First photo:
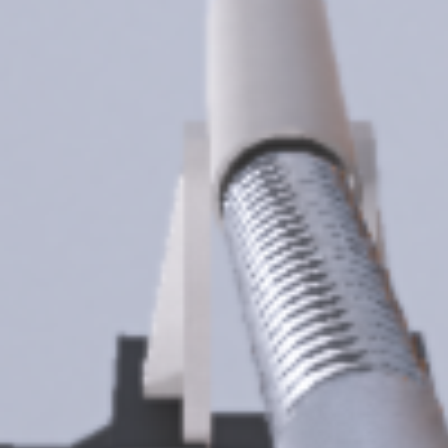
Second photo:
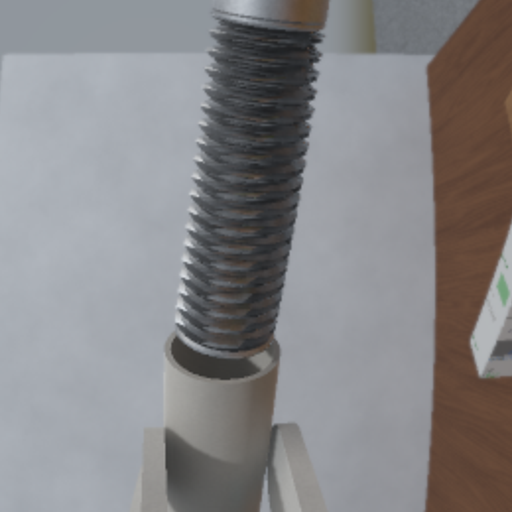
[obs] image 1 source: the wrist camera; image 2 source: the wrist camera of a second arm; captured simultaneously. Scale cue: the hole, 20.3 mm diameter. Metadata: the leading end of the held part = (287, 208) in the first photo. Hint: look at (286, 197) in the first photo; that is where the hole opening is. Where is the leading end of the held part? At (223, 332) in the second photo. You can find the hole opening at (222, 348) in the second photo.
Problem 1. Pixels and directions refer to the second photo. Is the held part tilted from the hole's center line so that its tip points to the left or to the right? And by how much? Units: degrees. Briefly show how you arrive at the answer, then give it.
Tip at (223, 332)
50 mm back along its center line: (261, 77)
If it were straight, that would be at (235, 77)
The difference has a component of 26.0 px to the right
At about 5.93 px/mm, that's 26.0 / 5.93 = 4.4 mm
Its tail end leans asin(4.4 / 50) = 5° that way, so its tip points to the left
So: left, 5 degrees
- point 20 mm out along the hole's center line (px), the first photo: (293, 263)
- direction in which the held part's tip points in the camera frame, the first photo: [-0.16, -0.27, 0.95]
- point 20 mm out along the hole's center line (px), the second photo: (227, 259)
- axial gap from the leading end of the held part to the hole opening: 3.8 mm
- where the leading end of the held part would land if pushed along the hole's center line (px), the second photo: (222, 348)
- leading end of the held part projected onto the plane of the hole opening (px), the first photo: (286, 197)
